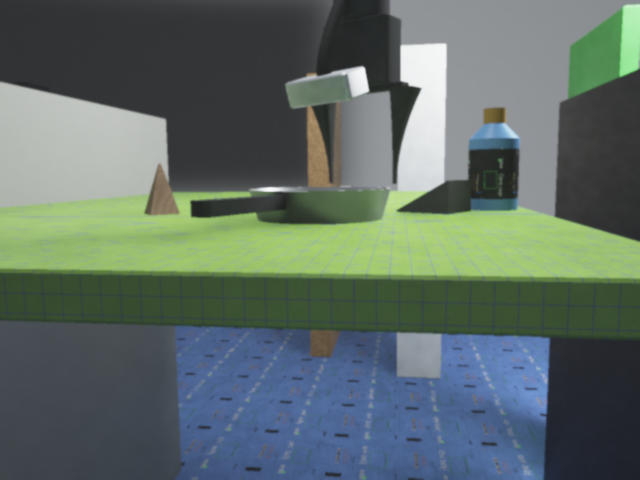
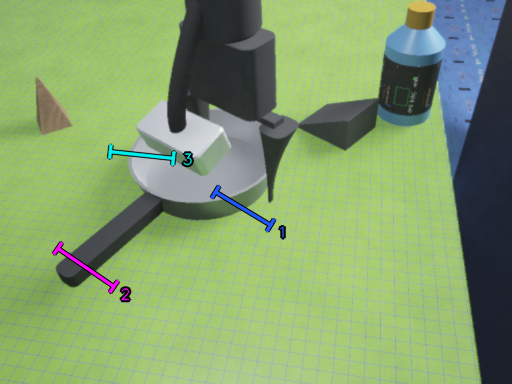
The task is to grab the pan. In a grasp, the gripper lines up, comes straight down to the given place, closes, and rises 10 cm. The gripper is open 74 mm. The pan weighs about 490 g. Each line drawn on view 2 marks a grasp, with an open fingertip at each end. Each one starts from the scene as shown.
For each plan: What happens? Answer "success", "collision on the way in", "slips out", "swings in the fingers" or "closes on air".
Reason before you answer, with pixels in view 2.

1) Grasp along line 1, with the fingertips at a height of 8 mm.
Open fingertips: (215, 191) and (270, 225)
Way in: clear.
The fingers overlap it by 25 mm from their tips.
Width at the pads: 12 mm
Once gripped, the pads press on it about 20° from head-on.
Weight: about 490 g
Center of mass: (201, 171), 70 mm horizontally from the middle of where it's gripped
That's more twist than the pads can resist.
Answer: swings in the fingers

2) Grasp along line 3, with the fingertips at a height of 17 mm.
Open fingertips: (110, 151) and (173, 158)
Way in: clear.
The fingers overlap it by 16 mm from their tips.
Width at the pads: 8 mm
Once gripped, the pads press on it about 10° from head-on.
Weight: about 490 g
Center of mass: (201, 171), 73 mm horizontally from the middle of where it's gripped
That's more twist than the pads can resist.
Answer: swings in the fingers
